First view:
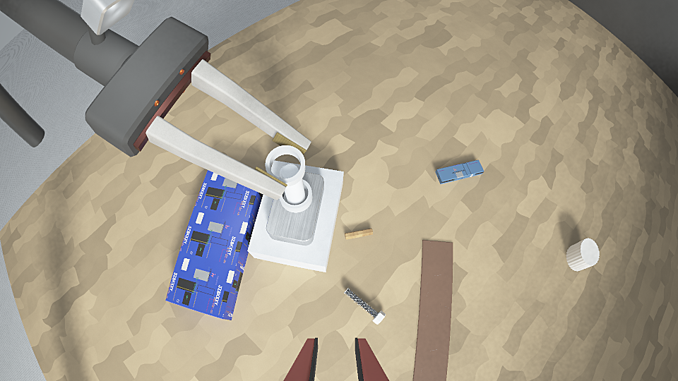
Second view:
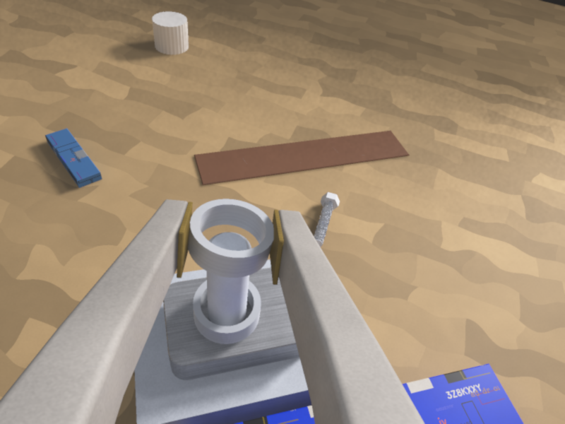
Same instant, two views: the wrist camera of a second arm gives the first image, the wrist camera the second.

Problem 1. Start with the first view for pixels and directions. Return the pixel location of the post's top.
(290, 171)

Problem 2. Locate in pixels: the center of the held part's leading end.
(286, 168)

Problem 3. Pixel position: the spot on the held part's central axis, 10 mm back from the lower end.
(285, 164)

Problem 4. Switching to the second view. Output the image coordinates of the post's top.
(228, 246)

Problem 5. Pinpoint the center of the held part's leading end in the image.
(229, 246)

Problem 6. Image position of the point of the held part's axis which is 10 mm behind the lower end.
(232, 229)

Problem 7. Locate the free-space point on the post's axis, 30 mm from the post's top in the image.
(230, 195)

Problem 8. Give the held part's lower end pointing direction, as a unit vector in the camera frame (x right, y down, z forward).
[-0.22, 0.75, 0.63]

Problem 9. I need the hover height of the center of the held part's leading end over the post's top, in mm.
3.9 mm

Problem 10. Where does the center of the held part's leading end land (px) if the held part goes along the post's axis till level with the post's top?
(228, 252)

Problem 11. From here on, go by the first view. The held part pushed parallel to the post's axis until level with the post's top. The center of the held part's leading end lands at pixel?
(286, 170)

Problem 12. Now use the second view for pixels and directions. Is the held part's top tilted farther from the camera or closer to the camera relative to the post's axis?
Farther

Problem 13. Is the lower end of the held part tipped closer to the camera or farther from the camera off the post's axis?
Closer

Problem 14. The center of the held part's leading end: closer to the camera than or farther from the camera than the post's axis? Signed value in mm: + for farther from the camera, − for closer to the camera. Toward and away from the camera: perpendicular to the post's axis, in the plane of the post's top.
-3.2

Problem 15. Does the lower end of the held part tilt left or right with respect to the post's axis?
Left

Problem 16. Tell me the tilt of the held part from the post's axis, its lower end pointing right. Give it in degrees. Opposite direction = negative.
-7

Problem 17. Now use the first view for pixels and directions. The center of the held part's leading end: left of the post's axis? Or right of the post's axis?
Left

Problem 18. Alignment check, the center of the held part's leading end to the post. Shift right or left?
Right
